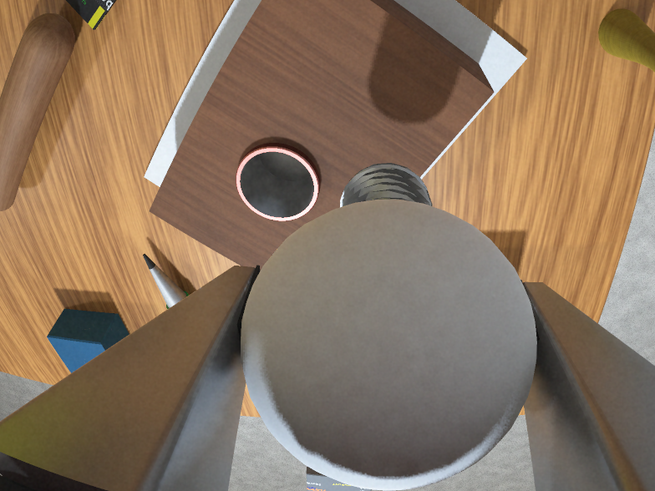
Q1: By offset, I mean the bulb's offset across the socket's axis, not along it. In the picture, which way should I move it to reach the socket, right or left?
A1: left
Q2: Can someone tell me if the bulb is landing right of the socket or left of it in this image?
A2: It's landing right of it.
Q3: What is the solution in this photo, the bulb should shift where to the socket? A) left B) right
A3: A
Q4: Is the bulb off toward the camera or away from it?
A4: toward
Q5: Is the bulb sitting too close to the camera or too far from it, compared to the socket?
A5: Too close
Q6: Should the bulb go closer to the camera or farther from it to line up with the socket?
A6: Farther
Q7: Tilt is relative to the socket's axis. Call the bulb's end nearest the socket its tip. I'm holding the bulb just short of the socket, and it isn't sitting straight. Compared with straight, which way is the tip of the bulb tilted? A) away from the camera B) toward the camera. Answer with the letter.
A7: A
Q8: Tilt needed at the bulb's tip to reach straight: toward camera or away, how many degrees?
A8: Toward, 6°
